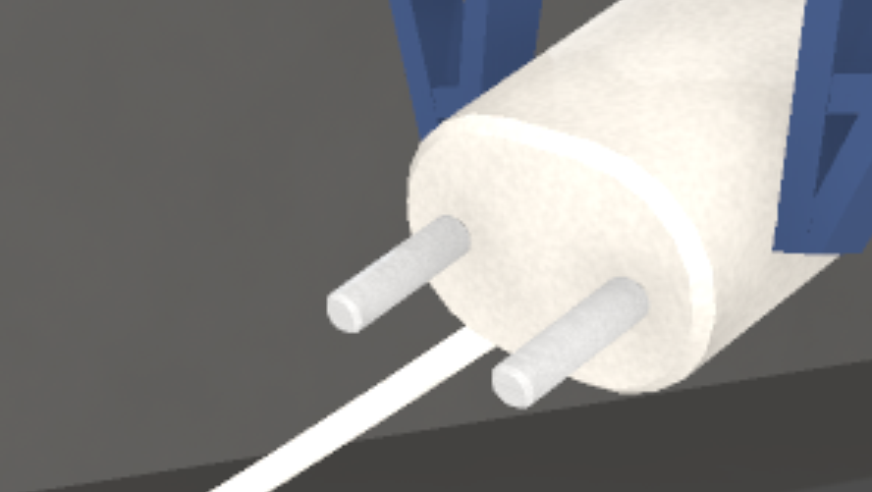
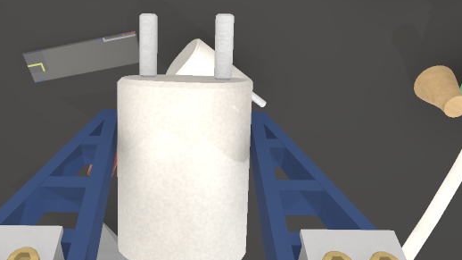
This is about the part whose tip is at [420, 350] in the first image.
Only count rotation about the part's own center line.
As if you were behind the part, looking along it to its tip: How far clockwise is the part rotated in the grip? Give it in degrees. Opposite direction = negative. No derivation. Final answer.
-15.1
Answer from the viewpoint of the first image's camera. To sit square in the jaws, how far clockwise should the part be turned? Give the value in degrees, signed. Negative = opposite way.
-15.1
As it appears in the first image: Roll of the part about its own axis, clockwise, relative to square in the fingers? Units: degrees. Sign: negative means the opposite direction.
15.1
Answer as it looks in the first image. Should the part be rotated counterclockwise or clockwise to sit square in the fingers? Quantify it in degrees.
15.1 degrees counterclockwise
